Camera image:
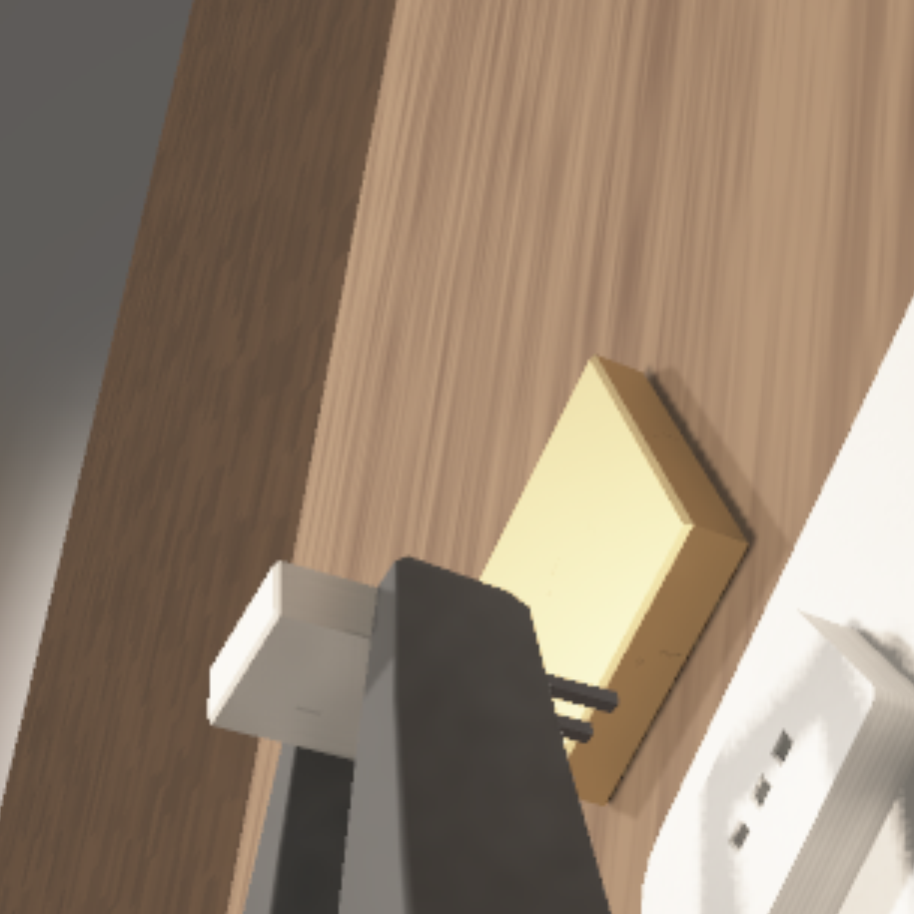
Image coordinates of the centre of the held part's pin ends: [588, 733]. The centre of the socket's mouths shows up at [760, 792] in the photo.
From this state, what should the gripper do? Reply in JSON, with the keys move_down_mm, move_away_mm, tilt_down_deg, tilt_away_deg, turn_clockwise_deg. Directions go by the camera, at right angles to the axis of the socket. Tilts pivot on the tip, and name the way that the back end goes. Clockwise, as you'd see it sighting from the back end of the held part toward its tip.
{"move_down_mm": 0.3, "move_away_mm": -1.0, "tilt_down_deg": -3, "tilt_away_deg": 2, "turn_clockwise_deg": -29}
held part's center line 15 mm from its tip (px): [384, 680]
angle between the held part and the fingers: 86°
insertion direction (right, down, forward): [0.90, 0.29, 0.33]
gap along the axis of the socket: 13 mm
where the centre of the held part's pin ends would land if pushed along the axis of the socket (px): [755, 785]
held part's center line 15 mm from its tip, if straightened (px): [385, 669]
